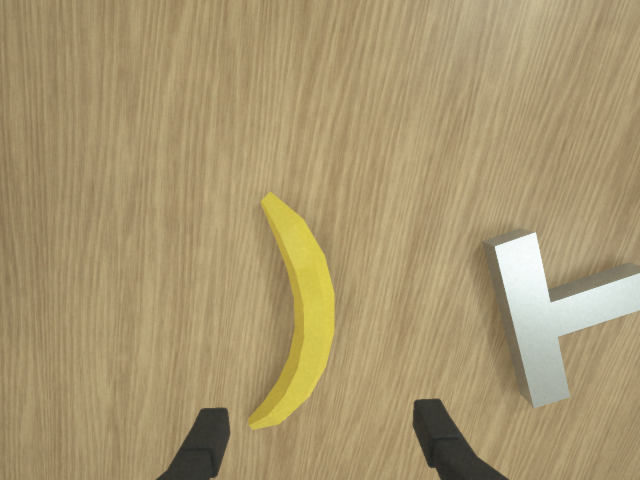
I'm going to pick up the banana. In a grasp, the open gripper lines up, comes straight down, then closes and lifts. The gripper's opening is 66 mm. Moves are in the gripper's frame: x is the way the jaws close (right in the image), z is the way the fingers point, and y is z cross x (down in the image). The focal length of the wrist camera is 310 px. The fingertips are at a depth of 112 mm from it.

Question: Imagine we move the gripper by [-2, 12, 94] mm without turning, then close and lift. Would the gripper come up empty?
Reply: No.

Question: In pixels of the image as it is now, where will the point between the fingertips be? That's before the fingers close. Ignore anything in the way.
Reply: [314, 323]

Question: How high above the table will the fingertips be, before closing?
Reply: 7 mm
